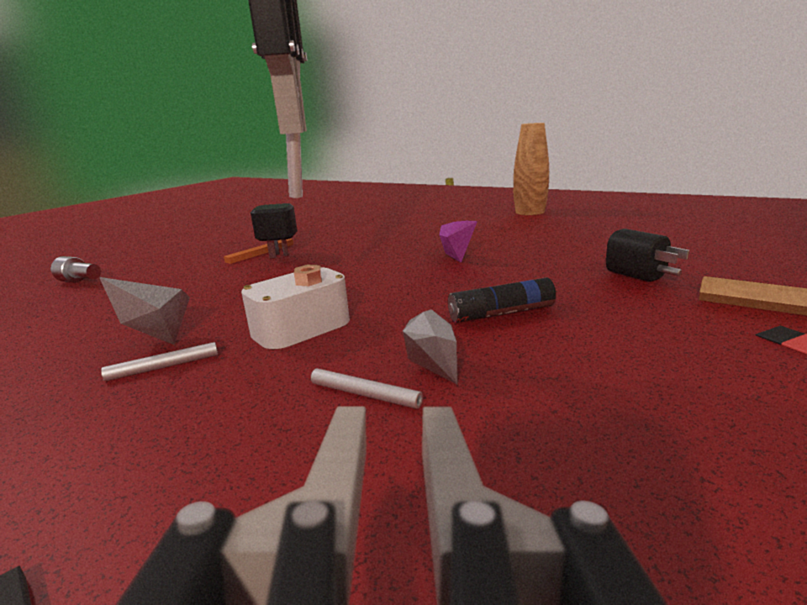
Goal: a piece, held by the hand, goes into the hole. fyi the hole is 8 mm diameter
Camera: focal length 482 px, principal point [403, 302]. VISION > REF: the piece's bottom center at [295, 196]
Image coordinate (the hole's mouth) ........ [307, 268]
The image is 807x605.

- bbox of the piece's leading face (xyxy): [289, 194, 302, 197]
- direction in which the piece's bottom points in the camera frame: [-0.05, 0.90, 0.43]
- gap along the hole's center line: 43.3 mm
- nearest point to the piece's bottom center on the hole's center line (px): [296, 196]
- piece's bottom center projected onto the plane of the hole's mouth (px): [306, 268]

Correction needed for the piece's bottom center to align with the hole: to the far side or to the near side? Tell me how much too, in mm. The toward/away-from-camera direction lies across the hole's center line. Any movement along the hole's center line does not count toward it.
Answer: far side, 0.1 mm

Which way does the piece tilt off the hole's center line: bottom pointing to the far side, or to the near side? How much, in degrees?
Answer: far side, 5 degrees

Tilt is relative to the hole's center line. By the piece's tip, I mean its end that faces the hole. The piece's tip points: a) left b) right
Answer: a

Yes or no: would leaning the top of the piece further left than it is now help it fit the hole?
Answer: yes
